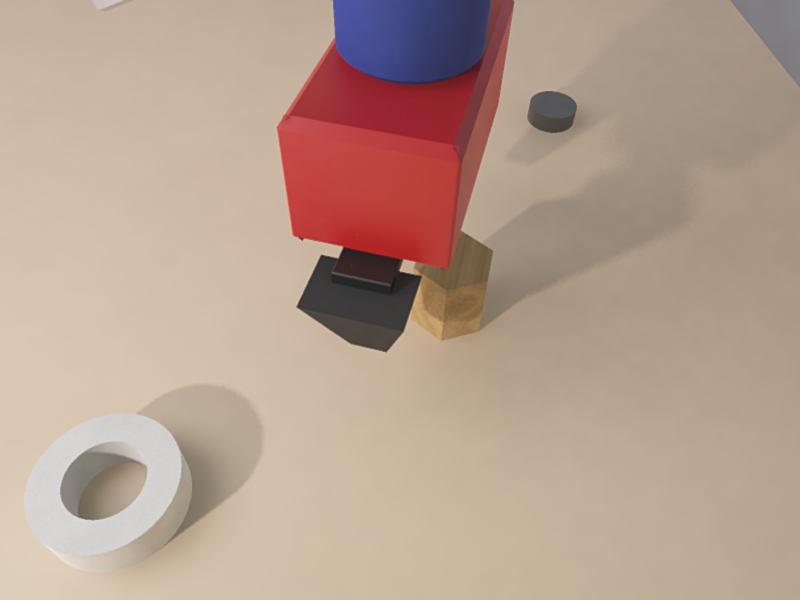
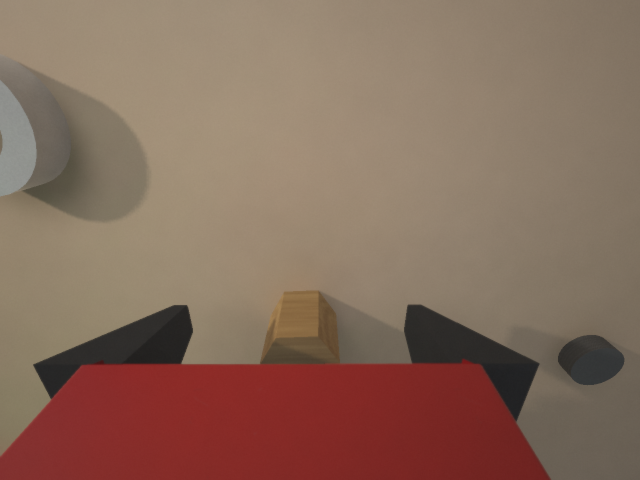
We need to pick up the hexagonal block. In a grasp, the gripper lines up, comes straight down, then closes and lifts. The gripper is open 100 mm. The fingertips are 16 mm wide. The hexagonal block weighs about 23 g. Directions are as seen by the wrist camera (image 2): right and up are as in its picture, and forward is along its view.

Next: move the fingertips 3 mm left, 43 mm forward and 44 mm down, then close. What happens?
The fingers miss it, and close on air.

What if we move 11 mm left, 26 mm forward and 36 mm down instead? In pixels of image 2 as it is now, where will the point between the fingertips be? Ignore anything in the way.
(280, 370)

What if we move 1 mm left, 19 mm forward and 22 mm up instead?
(298, 267)
